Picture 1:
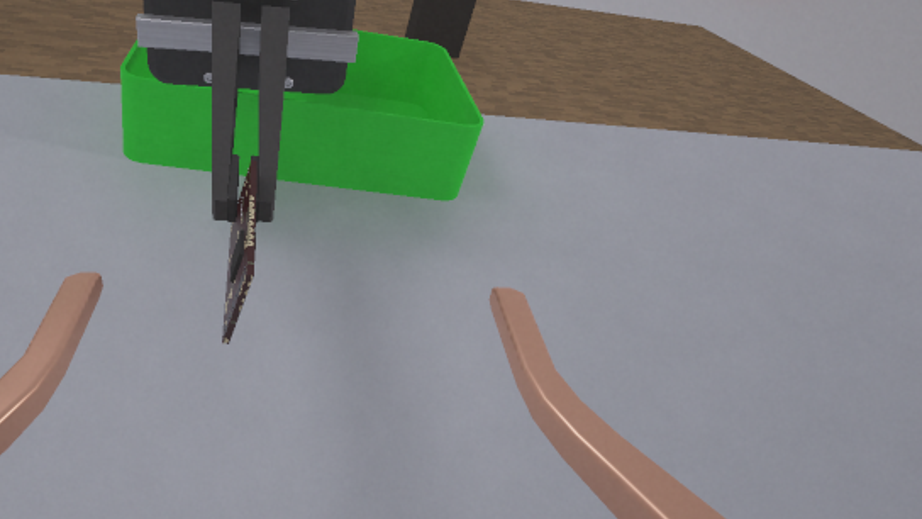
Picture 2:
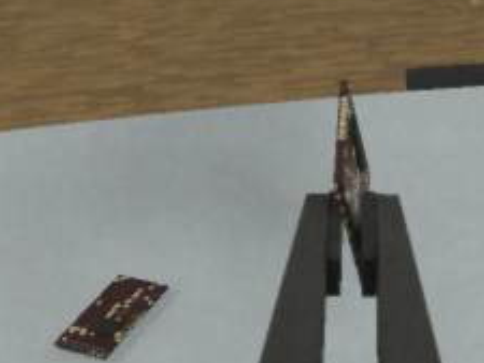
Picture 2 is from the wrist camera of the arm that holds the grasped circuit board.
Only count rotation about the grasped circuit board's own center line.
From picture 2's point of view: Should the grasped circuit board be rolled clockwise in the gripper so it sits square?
yes

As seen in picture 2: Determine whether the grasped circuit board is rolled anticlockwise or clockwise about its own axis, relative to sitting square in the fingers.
anticlockwise

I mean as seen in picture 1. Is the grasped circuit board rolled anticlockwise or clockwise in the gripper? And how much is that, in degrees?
13 degrees clockwise

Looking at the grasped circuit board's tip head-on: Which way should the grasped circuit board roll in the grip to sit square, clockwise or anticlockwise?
anticlockwise
